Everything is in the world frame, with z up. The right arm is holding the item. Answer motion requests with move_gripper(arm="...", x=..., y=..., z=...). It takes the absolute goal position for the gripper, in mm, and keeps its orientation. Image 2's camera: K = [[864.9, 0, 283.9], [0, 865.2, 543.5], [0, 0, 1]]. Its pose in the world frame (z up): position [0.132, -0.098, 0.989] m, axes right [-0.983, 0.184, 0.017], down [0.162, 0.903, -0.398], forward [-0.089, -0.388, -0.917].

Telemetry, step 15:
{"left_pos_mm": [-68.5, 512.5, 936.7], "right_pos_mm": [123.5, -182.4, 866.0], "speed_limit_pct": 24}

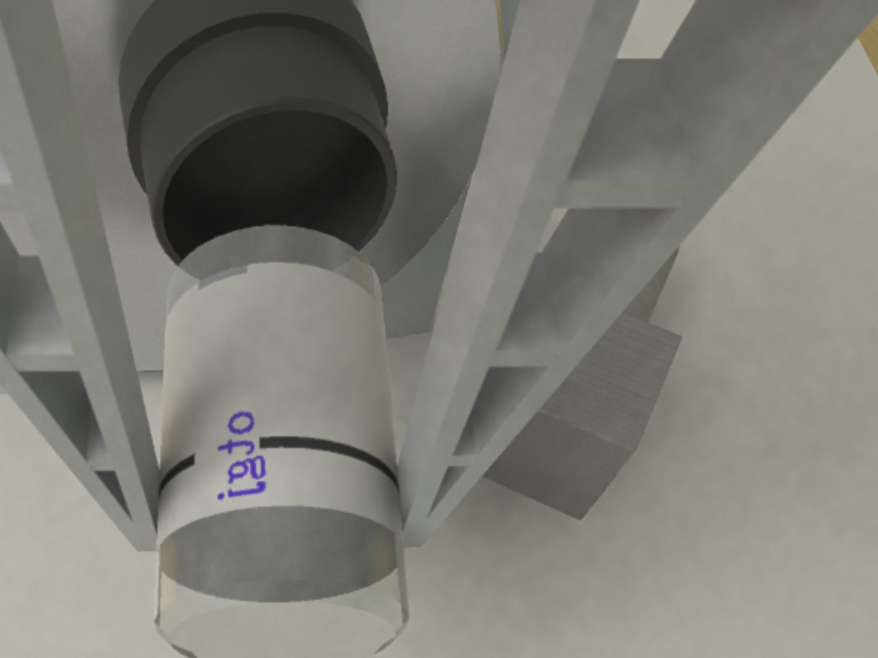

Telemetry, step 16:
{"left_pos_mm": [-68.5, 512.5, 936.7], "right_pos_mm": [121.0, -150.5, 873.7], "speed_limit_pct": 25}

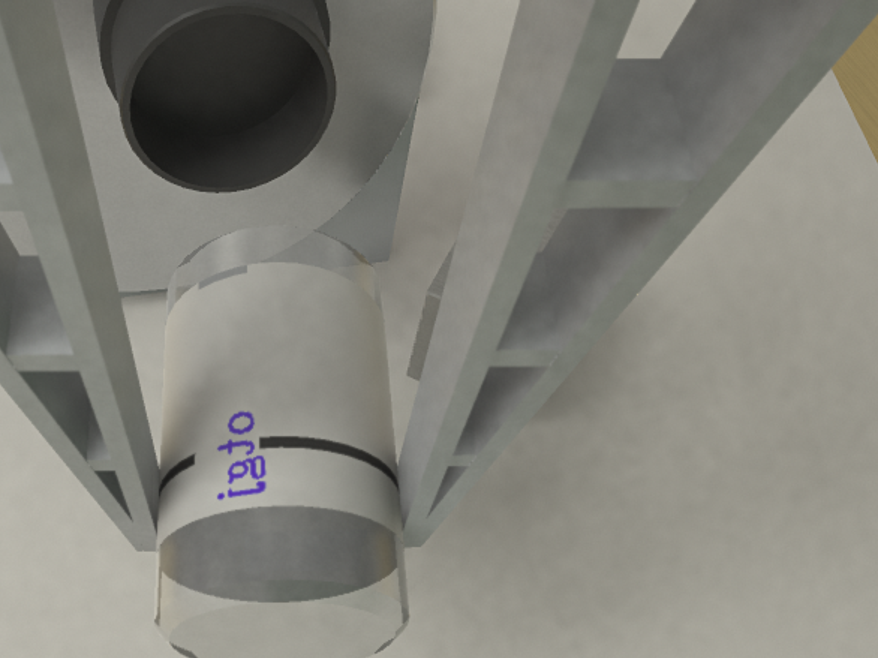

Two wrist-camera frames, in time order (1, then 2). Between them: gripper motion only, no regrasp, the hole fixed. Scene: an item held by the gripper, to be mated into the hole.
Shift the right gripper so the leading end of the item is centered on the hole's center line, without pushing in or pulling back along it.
move_gripper(arm="right", x=121.3, y=-150.5, z=873.0)
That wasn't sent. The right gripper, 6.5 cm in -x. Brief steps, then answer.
Now at [121.0, -150.5, 873.7]
Move by [-65.0, 0.0, 0.0]
x: 121.0 - 65.0 = 56.0
y: -150.5 + 0.0 = -150.5
z: 873.7 + 0.0 = 873.7
Final answer: move_gripper(arm="right", x=56.0, y=-150.5, z=873.7)
